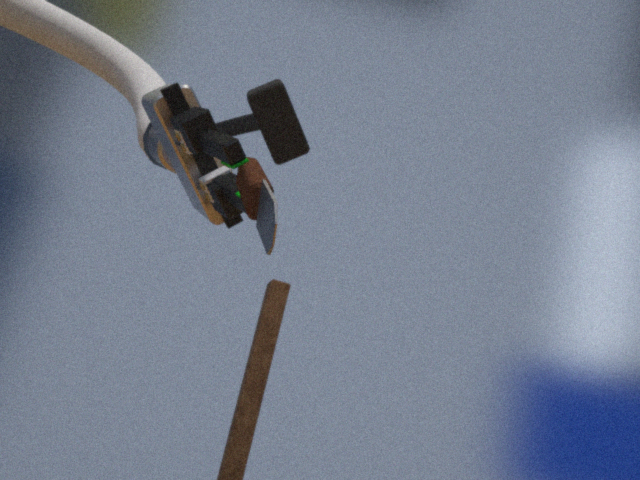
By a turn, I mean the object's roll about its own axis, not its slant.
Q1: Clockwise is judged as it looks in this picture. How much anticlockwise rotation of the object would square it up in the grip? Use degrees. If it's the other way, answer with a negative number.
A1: +31
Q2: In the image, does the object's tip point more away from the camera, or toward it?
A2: toward
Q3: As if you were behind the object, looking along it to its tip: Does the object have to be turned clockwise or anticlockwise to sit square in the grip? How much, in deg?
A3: 31° clockwise
